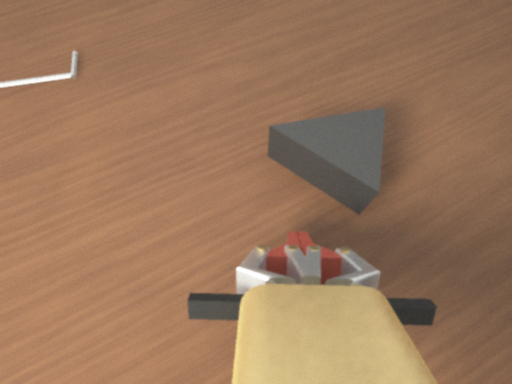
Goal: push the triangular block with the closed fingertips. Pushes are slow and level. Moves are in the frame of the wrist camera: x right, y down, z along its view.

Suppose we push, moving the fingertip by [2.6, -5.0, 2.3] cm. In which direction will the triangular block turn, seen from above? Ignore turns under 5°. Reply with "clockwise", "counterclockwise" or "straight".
straight

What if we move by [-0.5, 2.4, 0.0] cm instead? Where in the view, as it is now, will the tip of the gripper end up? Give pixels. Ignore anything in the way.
[288, 289]

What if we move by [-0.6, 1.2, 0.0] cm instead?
[285, 270]

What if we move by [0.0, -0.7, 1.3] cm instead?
[293, 234]
